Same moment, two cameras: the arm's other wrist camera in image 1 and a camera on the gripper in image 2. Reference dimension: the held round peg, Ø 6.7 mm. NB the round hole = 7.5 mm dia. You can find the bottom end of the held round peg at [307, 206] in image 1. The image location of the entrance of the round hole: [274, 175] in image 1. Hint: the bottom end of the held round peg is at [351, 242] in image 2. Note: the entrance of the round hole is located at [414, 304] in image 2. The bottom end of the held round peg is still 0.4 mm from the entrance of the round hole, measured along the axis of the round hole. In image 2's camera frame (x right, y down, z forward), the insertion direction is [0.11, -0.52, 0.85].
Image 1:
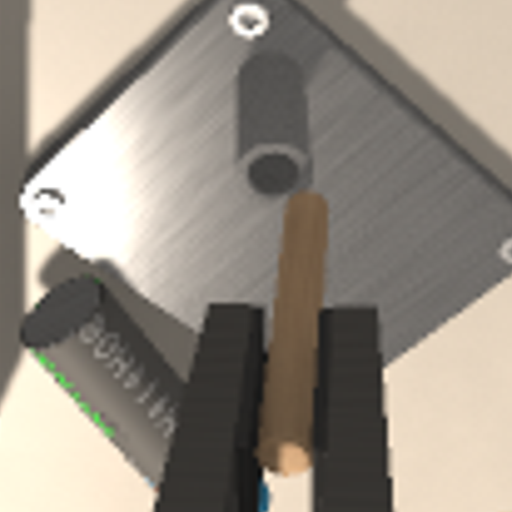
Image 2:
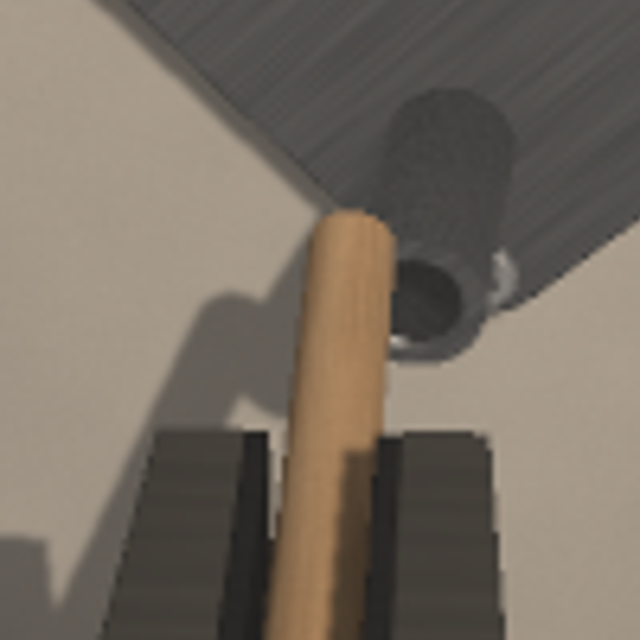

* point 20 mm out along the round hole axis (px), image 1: [277, 259]
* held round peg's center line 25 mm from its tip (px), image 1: [298, 307]
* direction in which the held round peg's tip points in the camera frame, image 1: [0.02, -0.57, 0.82]
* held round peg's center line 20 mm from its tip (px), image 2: [338, 395]
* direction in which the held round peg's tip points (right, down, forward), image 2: [0.02, -0.57, 0.82]
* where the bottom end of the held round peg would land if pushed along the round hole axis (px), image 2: [352, 239]
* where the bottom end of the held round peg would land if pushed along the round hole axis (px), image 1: [307, 205]
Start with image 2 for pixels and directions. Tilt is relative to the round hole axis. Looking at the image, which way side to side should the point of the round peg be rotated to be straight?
Right
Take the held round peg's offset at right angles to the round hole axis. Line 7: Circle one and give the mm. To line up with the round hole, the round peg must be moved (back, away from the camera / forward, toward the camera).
Back, away from the camera, 4.5 mm
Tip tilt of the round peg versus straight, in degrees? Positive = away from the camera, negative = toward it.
-2°
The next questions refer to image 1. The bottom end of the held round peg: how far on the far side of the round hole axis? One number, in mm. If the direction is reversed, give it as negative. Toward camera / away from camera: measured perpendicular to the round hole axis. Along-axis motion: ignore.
5.7
